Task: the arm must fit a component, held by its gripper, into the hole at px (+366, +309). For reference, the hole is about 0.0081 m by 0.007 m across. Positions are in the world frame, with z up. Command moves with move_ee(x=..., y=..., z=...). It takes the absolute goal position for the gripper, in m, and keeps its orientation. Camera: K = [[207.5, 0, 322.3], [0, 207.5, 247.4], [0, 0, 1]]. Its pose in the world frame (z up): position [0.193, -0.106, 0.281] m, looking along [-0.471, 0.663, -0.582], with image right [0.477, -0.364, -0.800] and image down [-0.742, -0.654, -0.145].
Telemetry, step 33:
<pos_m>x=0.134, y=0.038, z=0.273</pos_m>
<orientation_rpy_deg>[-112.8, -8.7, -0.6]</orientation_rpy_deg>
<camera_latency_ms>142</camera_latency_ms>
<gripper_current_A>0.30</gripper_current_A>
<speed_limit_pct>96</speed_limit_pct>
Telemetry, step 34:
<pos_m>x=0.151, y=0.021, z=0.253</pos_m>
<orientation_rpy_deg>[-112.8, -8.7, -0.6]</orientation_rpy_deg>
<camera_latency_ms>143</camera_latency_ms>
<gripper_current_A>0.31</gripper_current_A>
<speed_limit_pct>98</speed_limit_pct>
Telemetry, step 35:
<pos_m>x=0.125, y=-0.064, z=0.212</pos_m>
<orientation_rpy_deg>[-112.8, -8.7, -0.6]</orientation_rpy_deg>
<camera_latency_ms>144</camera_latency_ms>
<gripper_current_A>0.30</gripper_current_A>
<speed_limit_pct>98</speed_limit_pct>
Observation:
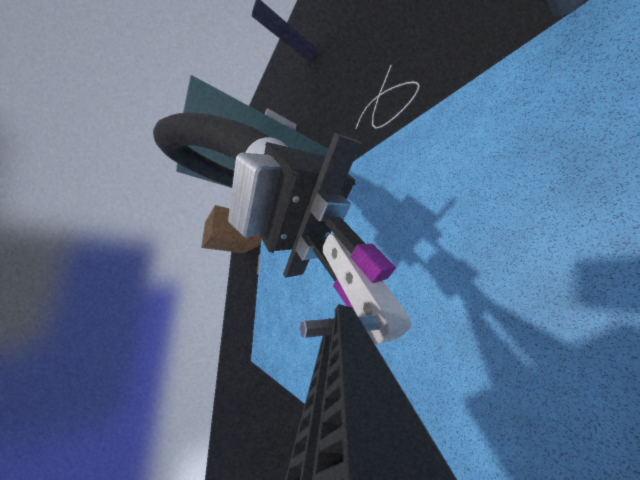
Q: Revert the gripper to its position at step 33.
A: move_ee(x=0.134, y=0.038, z=0.273)
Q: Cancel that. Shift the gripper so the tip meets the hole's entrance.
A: move_ee(x=0.123, y=-0.055, z=0.211)
